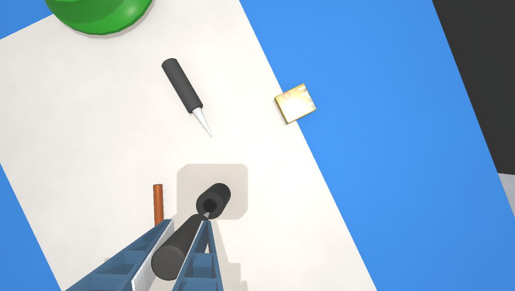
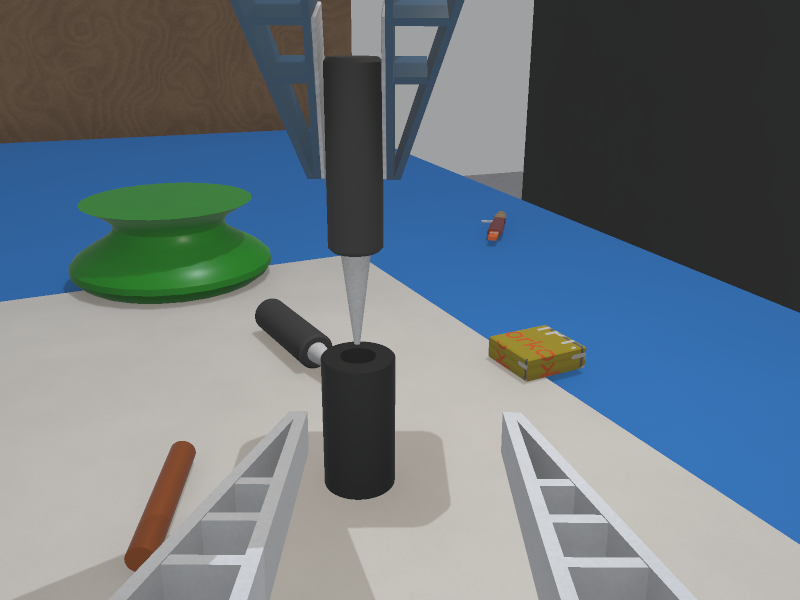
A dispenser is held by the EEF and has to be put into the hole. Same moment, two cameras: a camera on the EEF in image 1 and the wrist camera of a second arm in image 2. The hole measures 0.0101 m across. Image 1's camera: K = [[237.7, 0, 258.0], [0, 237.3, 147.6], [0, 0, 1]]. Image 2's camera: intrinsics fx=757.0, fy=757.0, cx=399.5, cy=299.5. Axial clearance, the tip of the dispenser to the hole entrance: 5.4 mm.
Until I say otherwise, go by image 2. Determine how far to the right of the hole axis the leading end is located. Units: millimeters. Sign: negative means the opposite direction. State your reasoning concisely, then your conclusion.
Leading end at (357, 343), hole at (358, 355)
Gap along the axis ≈ 5.4 mm
Pushed straight in, it lands at (357, 362)
Its miss has a component of 0.8 px to the left
Scale that way ≈ 3.72 px/mm
Offset = 0.8 / 3.72 = 0.2 mm
Answer: -0.2
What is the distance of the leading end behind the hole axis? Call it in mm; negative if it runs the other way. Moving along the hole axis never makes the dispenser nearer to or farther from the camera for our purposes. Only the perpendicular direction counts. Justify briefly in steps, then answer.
Image 2: leading end at (357, 343), hole at (358, 355)
Image 1: leading end at (208, 213), hole at (209, 205)
Let g be the gap along the axis, d the offset away from image 2's camera, and s the offset to the right in image 2
s ≈ -0.2 mm
In image 2 it looks 3.2 mm out along the axis: 0.91 g + 0.42 d = 3.2
In image 1 it looks 4.6 mm out along the axis: 0.31 g - 0.7 d - 0.64 s = 4.6
Solving: g = 5.4 mm, d = -4.0 mm
Answer: -4.0
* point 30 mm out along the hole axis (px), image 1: (199, 218)
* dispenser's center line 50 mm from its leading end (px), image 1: (185, 241)
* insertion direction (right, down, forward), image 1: [0.01, -0.01, 1.00]
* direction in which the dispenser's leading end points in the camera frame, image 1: [0.01, 0.00, 1.00]
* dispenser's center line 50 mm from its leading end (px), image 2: (354, 153)
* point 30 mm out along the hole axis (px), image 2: (356, 249)
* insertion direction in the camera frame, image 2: [-0.01, 0.94, 0.35]
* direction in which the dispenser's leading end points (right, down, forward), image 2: [-0.01, 0.94, 0.34]
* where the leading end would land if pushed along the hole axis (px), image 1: (209, 211)
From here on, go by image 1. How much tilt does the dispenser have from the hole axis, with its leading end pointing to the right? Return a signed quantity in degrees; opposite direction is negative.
0
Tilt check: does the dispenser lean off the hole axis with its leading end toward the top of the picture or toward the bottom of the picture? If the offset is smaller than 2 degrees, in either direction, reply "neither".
neither
